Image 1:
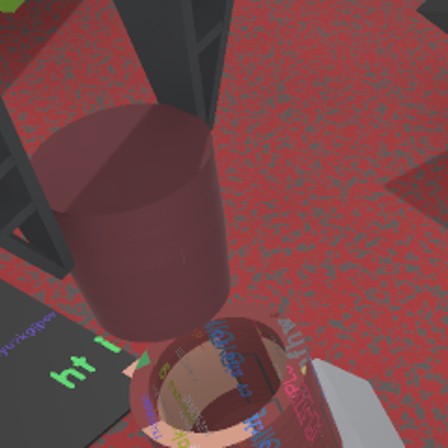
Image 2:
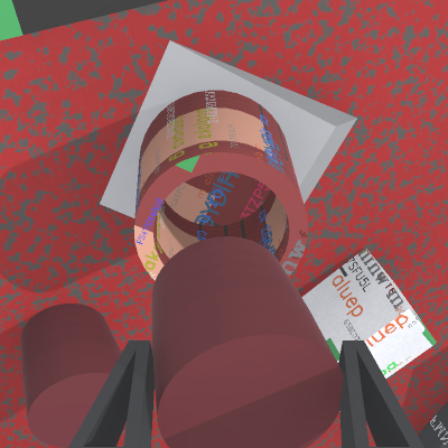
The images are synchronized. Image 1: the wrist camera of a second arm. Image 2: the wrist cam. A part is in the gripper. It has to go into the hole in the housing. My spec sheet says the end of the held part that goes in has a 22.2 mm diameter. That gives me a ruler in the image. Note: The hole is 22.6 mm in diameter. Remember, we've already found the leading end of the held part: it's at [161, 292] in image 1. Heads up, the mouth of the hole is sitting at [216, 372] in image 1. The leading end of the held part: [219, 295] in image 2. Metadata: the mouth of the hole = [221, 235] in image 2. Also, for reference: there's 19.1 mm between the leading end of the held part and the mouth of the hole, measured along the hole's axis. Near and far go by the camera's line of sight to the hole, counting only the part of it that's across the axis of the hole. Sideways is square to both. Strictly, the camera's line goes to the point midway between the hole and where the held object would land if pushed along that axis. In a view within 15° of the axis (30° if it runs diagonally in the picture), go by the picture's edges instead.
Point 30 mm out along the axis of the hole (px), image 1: [146, 234]
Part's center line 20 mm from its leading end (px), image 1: [125, 176]
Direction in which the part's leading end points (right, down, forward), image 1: [0.13, 0.70, 0.70]
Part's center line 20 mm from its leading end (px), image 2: [247, 390]
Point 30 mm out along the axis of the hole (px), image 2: [233, 349]
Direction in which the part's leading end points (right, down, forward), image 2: [-0.20, -0.69, 0.69]
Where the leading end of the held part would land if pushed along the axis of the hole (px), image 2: [213, 228]
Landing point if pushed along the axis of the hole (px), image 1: [205, 374]
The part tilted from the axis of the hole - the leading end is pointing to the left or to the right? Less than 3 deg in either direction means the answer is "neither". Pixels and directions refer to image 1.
Left
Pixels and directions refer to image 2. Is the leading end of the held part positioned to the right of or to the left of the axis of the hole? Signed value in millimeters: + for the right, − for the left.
-1
